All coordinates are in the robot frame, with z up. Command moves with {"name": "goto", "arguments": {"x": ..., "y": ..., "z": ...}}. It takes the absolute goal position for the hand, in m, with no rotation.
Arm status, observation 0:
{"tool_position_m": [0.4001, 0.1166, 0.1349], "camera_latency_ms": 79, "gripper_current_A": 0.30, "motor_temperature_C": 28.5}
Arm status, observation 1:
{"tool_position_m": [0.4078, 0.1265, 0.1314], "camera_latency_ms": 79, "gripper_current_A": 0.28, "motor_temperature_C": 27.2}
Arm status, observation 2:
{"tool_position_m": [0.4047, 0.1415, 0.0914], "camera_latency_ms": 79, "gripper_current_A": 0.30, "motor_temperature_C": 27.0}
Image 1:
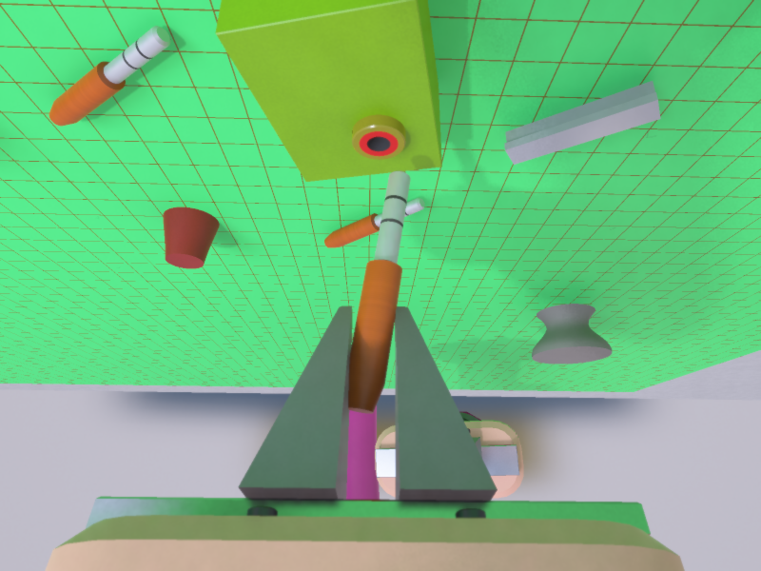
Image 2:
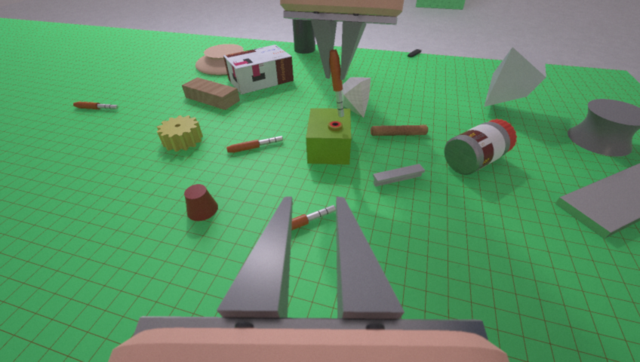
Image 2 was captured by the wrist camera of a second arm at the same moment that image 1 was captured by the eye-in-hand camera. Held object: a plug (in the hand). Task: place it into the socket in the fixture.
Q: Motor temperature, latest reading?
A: 27.0 C
